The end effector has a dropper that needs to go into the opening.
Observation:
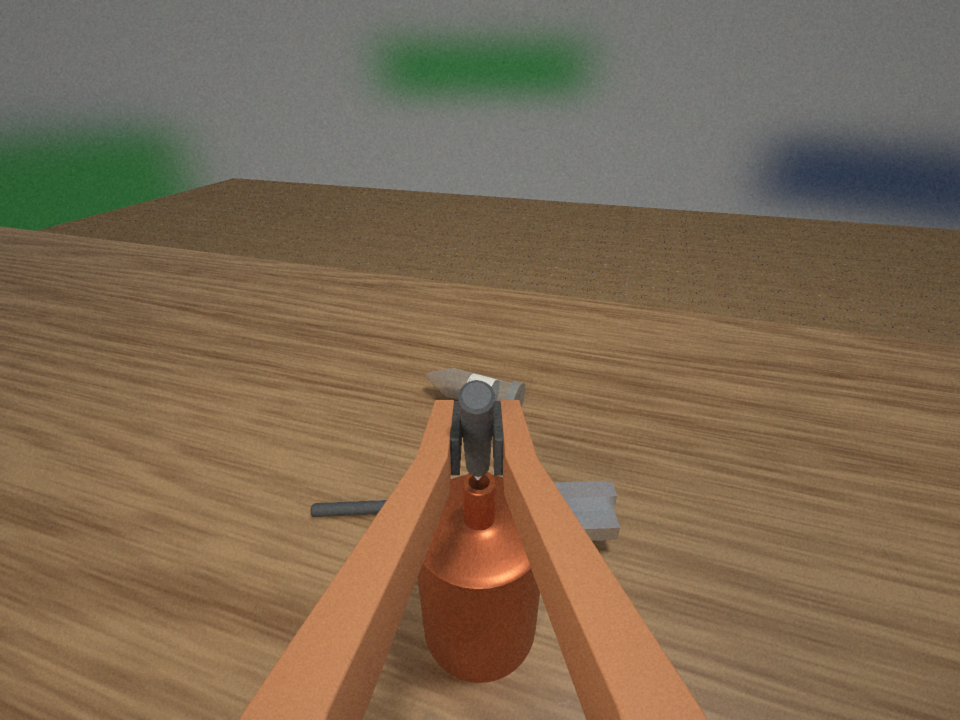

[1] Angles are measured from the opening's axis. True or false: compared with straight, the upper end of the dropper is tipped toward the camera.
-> True
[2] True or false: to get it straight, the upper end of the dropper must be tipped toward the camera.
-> False
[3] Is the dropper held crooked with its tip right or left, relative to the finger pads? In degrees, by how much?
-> 0 degrees
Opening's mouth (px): [479, 481]
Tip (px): [478, 478]
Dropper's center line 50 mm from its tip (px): [477, 444]
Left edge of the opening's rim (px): [468, 481]
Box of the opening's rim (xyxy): [468, 473, 489, 490]
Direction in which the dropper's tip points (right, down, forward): [0.00, 0.45, 0.89]
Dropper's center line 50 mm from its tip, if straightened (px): [477, 383]
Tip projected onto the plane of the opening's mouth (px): [478, 482]
